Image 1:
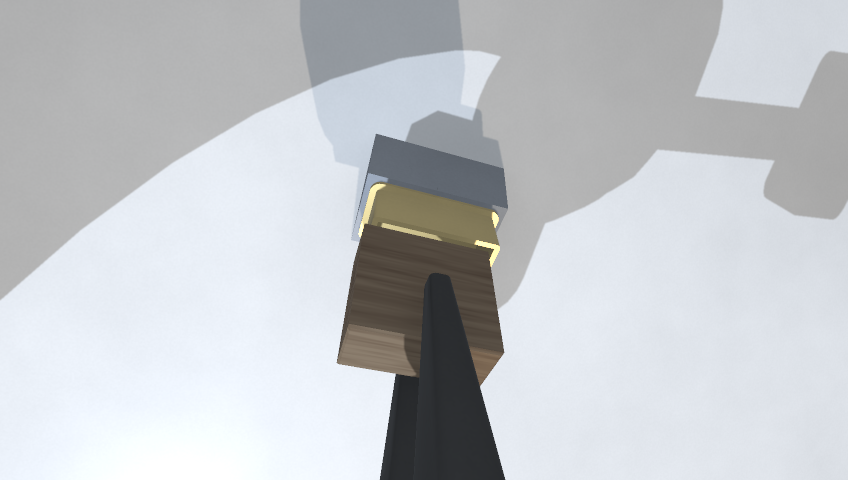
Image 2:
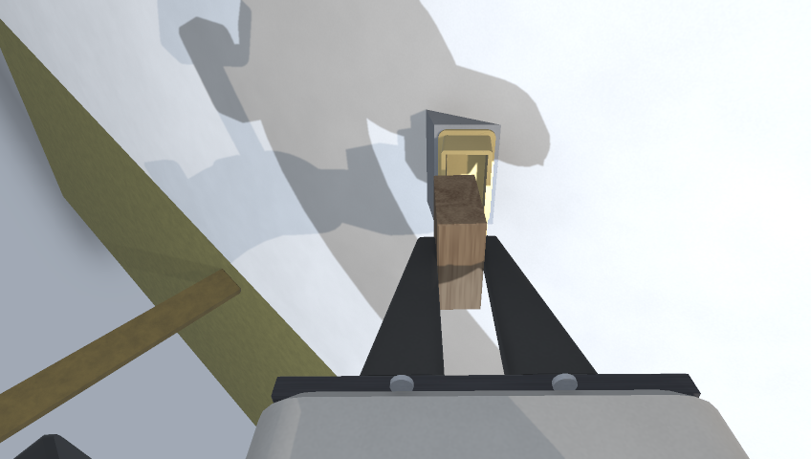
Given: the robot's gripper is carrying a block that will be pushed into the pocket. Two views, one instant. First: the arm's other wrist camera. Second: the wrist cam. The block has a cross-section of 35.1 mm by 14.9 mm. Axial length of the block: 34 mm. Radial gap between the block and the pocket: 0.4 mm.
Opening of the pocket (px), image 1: [429, 256]
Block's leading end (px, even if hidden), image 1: [420, 255]
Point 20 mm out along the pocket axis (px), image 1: [432, 302]
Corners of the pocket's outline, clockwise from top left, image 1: [378, 221], [494, 249], [475, 286], [366, 262]
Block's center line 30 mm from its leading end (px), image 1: [419, 344]
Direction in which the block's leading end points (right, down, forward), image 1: [0.00, -0.66, 0.75]
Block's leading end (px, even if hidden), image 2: [453, 215]
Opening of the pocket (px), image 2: [465, 196]
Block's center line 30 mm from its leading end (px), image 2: [459, 262]
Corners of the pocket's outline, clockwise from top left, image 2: [445, 154], [488, 154], [482, 234], [444, 233]
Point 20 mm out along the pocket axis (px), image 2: [465, 224]
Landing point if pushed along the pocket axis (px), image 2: [453, 206]
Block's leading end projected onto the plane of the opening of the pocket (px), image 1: [419, 241]
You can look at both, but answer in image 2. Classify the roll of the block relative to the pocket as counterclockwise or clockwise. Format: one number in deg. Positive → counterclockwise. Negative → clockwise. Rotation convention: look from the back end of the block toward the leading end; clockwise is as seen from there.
0
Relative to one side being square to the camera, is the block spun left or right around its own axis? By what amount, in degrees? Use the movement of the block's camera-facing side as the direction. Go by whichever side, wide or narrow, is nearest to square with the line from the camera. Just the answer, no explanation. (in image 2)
Right, 8 degrees
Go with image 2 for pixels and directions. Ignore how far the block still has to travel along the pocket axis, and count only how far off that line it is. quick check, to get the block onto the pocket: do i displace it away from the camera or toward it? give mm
toward the camera, 4.4 mm
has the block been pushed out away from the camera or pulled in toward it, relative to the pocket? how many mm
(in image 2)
pushed out away from the camera, 4.4 mm
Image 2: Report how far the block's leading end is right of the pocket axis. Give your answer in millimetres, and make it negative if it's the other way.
-4.6
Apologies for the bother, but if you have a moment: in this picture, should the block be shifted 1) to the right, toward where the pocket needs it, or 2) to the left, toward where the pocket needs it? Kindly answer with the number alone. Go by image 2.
1
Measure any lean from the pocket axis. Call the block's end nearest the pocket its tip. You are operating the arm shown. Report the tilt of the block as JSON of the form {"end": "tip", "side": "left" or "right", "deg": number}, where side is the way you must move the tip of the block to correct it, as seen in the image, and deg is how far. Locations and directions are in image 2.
{"end": "tip", "side": "right", "deg": 5}
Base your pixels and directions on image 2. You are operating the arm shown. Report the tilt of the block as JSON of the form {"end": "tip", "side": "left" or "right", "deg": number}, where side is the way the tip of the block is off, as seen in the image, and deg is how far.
{"end": "tip", "side": "left", "deg": 5}
